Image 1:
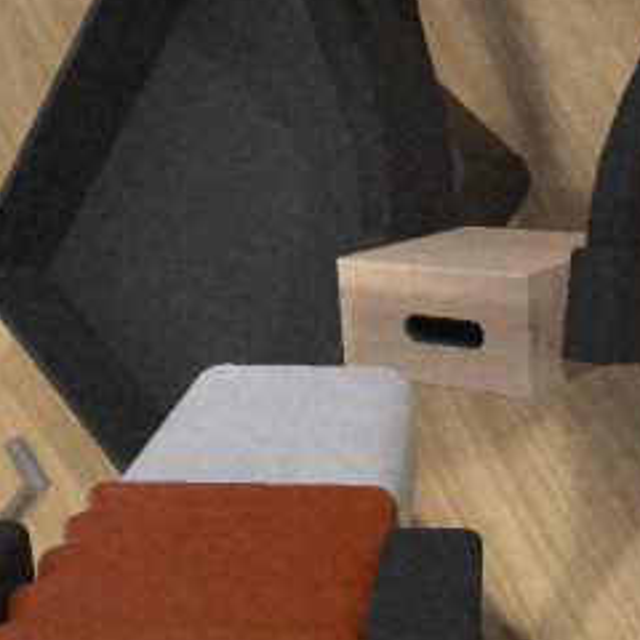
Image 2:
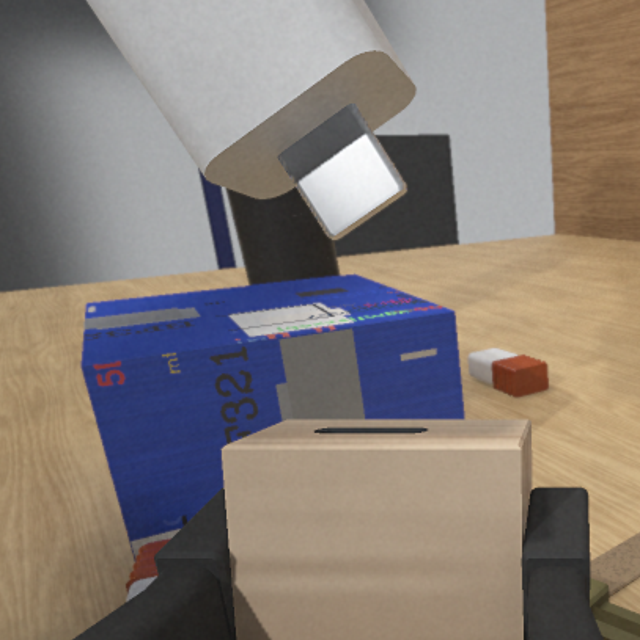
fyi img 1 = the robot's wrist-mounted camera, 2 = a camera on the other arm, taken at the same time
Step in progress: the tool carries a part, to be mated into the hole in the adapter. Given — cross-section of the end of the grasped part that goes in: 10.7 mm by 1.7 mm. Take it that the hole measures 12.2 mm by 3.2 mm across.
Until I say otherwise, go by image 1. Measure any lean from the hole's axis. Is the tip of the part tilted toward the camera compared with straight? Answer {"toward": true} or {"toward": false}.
{"toward": false}

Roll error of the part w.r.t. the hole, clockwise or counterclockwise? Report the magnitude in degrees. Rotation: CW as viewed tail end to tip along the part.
Clockwise, 4 deg

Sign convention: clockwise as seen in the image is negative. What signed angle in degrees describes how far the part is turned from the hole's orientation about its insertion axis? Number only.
-4

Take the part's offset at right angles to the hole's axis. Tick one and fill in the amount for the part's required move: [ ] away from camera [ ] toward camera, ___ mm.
Toward camera, 1 mm

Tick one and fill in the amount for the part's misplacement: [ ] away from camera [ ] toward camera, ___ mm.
Away from camera, 1 mm

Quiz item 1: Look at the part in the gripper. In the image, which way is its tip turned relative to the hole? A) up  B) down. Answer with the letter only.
A

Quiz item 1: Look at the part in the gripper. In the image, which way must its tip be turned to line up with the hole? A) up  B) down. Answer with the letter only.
B

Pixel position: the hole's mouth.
[443, 331]

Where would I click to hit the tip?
[321, 398]

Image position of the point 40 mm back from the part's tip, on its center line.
[249, 576]

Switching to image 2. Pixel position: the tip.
[369, 215]

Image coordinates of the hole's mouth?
[371, 430]

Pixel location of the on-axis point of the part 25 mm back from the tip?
[245, 20]

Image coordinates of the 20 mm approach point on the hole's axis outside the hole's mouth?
[363, 249]

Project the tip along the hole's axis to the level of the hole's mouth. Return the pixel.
[378, 426]

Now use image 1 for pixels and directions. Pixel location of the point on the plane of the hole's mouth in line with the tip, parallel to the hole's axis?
[443, 351]
